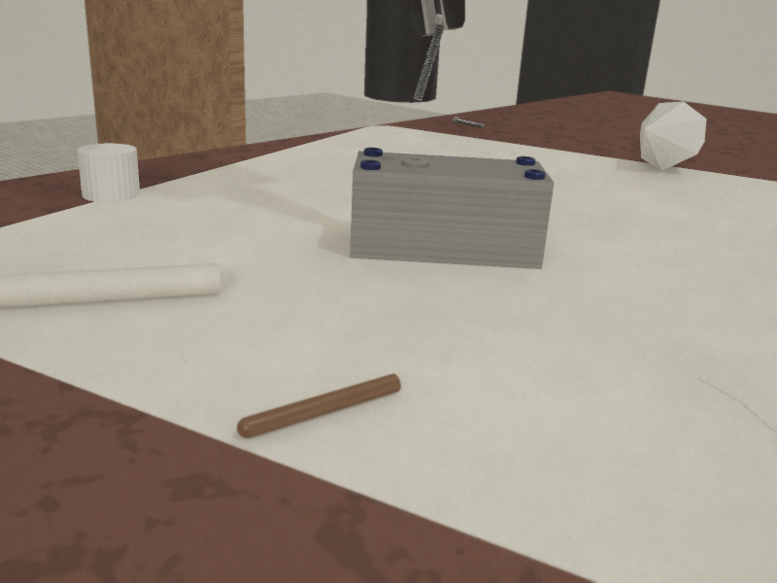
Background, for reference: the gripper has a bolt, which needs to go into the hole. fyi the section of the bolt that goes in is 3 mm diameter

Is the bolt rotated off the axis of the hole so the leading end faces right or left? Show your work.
Leading end at (417, 98)
20 mm back along its center line: (436, 38)
If it were straight, that would be at (422, 34)
The difference has a component of 14.6 px right
At about 3.15 px/mm, that's 14.6 / 3.15 = 4.6 mm
Its back end leans asin(4.6 / 20) = 13° that way, so its leading end points left
Answer: left
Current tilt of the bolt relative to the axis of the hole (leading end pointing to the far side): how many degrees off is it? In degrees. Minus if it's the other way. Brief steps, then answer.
If it were straight, the bolt would be seen about 82° from end-on
It's seen about 73° from end-on
Its back end leans 82 - 73 = 9° to the near side, so its leading end points to the far side
Answer: 9
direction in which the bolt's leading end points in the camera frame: [-0.27, 0.81, 0.52]
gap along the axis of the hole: 20.3 mm
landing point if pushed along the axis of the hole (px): (413, 160)
